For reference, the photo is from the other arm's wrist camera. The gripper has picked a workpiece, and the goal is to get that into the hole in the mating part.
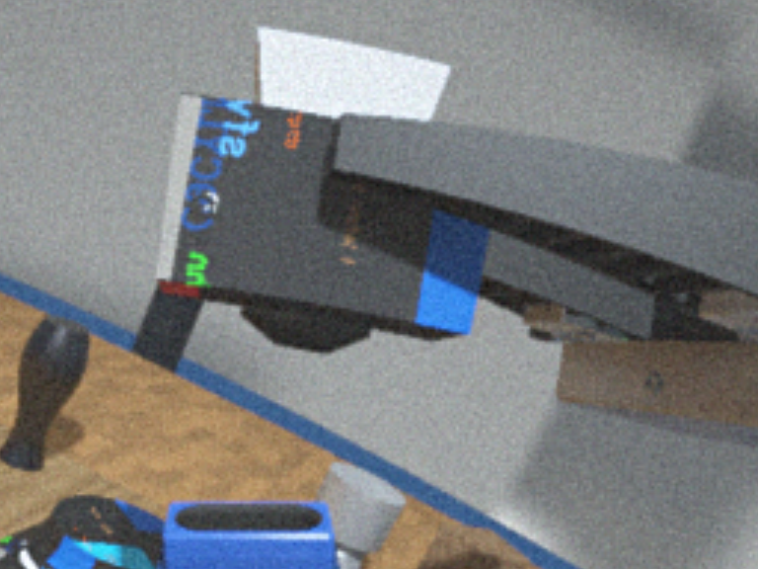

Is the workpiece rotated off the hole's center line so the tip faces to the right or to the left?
left

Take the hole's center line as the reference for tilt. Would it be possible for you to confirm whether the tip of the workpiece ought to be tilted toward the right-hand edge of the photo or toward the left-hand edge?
It ought to be tilted toward the right-hand edge.

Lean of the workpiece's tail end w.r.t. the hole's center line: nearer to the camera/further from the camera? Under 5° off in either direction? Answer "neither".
further

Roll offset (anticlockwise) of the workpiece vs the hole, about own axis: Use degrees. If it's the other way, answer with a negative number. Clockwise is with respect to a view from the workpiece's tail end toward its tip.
+1.2

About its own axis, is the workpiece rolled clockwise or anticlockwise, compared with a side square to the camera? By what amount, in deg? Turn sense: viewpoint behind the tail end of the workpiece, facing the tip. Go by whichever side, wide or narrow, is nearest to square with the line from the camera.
anticlockwise, 5.6°

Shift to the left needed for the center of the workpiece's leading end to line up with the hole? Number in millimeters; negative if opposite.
+7.9

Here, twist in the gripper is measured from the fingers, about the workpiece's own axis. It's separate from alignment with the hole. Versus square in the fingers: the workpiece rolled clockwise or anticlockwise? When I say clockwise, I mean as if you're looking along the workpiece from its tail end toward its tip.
clockwise

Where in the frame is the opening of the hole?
(248, 517)

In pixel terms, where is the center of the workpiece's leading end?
(301, 349)

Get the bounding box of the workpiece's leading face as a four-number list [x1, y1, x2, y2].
[274, 345, 328, 354]

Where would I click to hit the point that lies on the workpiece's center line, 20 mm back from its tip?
(322, 223)

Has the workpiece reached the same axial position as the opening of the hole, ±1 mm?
no

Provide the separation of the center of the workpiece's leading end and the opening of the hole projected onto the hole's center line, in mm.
28.0 mm

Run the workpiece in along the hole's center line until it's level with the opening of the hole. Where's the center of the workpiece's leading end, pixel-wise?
(297, 517)

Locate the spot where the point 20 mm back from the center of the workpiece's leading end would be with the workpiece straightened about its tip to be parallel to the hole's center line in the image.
(303, 218)
